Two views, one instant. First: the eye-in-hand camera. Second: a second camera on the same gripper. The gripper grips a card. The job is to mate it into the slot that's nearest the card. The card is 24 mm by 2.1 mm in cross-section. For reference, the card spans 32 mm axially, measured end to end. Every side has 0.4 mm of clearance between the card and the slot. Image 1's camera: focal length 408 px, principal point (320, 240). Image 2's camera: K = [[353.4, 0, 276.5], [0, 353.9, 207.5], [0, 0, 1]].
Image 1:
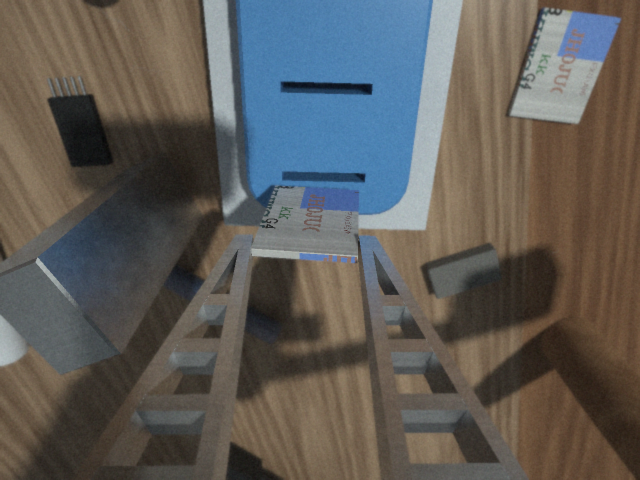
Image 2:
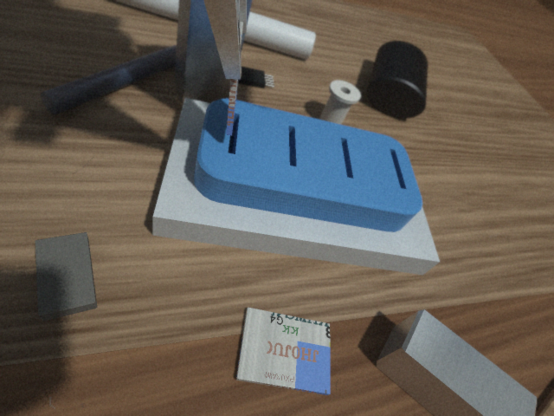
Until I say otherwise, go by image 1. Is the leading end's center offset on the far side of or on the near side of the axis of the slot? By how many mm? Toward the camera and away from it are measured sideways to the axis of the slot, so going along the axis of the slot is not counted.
2.2 mm to the far side
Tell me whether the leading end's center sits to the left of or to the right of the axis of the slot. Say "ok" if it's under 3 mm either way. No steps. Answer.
ok
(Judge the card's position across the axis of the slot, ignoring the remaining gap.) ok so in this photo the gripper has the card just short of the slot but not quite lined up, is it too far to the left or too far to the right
too far to the left
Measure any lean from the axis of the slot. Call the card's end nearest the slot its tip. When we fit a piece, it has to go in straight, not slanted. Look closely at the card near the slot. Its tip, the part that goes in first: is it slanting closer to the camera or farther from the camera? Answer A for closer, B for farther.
A
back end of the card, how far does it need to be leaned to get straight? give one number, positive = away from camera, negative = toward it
-6°
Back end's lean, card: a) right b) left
b
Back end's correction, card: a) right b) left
a
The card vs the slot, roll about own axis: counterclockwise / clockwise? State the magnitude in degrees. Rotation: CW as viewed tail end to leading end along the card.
0°
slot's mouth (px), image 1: (323, 176)
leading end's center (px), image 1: (317, 190)
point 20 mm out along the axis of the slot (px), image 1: (324, 203)
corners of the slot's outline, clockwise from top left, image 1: (282, 171), (365, 173), (364, 182), (282, 180)
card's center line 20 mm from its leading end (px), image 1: (309, 227)
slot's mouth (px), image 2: (234, 132)
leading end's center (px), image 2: (231, 117)
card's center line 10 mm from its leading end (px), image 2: (233, 94)
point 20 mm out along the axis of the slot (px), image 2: (243, 91)
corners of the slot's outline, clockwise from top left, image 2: (233, 112), (239, 114), (235, 154), (227, 152)
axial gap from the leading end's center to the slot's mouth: 5.6 mm
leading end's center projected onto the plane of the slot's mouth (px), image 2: (229, 128)
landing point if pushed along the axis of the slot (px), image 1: (317, 184)
